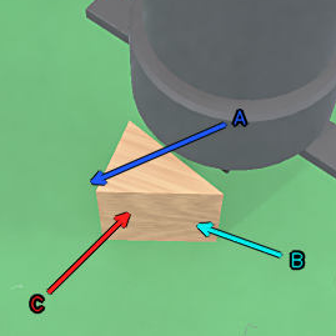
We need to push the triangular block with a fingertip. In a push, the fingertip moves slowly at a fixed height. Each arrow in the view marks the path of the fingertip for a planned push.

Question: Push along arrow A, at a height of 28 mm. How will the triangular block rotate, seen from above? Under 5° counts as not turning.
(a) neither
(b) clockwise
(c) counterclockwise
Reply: c

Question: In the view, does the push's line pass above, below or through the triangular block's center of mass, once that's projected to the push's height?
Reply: Above it

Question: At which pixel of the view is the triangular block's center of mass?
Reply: (149, 194)

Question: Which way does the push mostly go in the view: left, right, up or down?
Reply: left

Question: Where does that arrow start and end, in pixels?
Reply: From (224, 124) to (93, 181)
